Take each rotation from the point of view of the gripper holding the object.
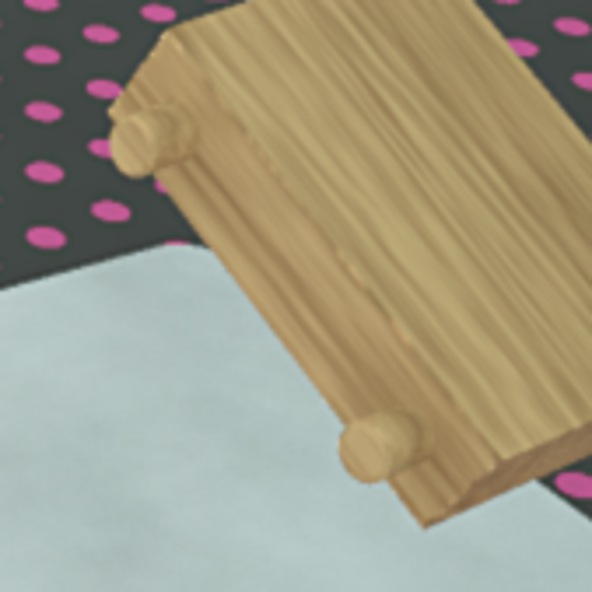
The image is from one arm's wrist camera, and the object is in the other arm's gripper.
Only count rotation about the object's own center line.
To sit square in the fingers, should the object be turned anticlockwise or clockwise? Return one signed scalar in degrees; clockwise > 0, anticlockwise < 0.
7.0

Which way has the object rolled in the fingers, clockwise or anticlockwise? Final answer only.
anticlockwise
